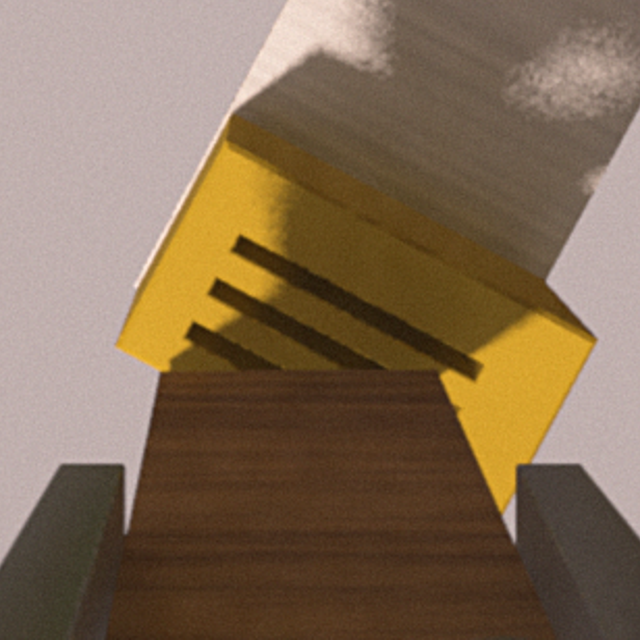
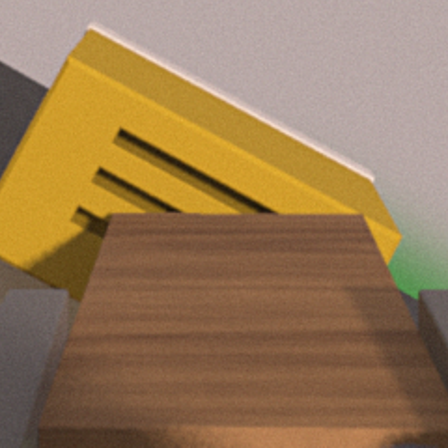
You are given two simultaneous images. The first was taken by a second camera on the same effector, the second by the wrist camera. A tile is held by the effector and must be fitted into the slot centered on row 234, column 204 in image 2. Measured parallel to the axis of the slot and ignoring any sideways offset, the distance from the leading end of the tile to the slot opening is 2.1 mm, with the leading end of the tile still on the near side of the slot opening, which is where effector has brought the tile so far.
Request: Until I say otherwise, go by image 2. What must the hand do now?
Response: Twist the tile 28° clockwise, as seen from its tail end. Move the tile 4.9 mm left and 2.6 mm farther from the camera. Then push it straight in.
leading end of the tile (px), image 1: [298, 377]
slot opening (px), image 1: [334, 351]
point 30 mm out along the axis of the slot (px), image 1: [350, 432]
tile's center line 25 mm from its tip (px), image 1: [307, 451]
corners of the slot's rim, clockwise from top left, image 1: [216, 277], [461, 408], [452, 425], [207, 294]
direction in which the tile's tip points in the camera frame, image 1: [-0.02, -0.04, 1.00]
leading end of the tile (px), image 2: [237, 220]
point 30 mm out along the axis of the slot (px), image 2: [203, 307]
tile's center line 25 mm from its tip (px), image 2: [240, 272]
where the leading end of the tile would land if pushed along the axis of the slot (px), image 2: [237, 216]
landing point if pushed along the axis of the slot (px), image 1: [298, 372]
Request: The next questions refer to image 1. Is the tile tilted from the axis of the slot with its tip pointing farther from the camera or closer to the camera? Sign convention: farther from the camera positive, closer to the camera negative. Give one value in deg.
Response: -1
